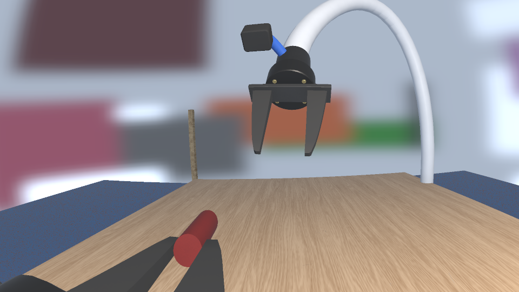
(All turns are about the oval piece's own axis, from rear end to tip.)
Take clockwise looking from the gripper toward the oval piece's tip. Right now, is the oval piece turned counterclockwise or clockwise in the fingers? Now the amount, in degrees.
21° clockwise
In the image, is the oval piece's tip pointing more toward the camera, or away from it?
away
